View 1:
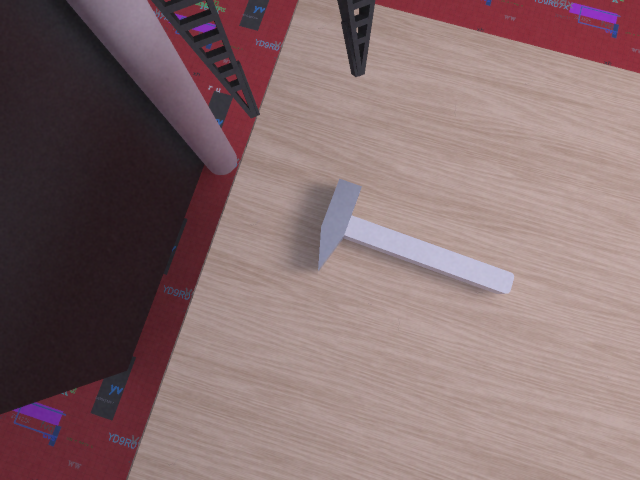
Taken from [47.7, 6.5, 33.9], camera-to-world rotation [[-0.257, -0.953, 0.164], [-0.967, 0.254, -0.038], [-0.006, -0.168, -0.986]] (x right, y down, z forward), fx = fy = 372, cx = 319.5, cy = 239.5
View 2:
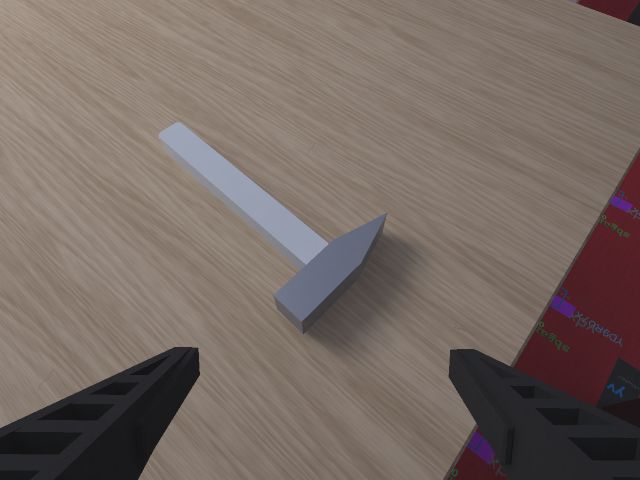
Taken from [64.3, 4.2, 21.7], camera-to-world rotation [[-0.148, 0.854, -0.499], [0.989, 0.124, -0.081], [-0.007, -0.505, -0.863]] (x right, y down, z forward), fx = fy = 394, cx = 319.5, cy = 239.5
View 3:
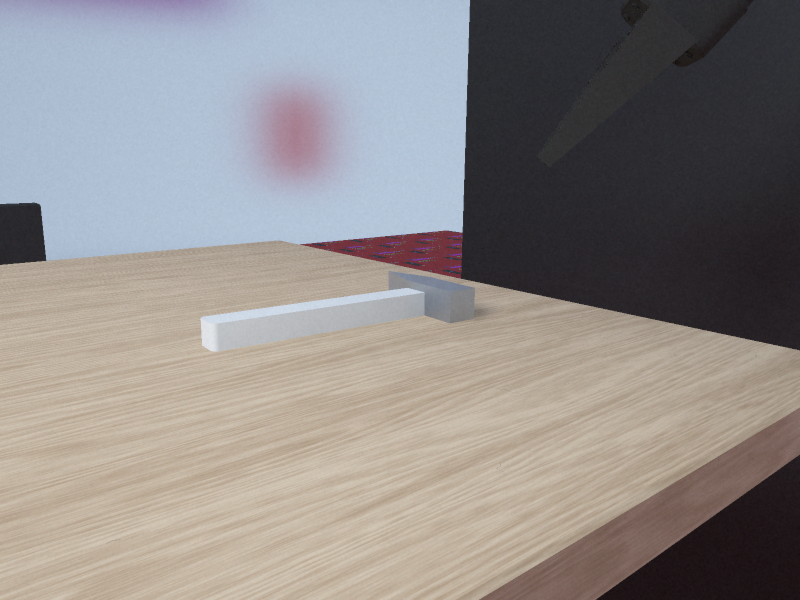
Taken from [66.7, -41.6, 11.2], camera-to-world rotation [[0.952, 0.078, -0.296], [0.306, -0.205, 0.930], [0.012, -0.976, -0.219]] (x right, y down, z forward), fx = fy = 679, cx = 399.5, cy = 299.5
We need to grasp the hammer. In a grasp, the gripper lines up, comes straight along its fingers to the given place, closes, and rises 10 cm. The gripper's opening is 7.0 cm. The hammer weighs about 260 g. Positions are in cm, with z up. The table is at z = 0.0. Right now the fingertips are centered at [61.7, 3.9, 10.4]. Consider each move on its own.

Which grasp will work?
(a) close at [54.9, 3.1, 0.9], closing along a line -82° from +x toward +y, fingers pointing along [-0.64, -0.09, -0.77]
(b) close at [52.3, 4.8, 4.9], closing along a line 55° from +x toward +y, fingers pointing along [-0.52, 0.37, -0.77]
(a)
